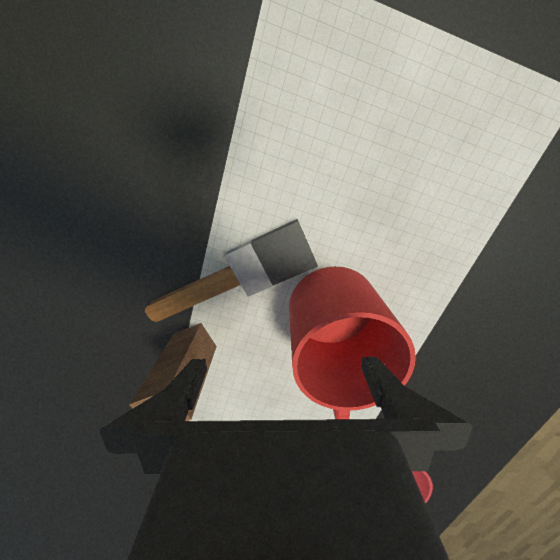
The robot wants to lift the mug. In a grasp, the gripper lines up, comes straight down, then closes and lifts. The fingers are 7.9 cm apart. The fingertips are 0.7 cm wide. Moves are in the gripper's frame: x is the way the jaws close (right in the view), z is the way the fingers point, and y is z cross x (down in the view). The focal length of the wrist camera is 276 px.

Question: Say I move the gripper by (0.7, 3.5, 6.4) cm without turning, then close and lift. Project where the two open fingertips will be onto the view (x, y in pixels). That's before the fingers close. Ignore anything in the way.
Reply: (241, 345) and (343, 343)

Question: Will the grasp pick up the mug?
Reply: Yes
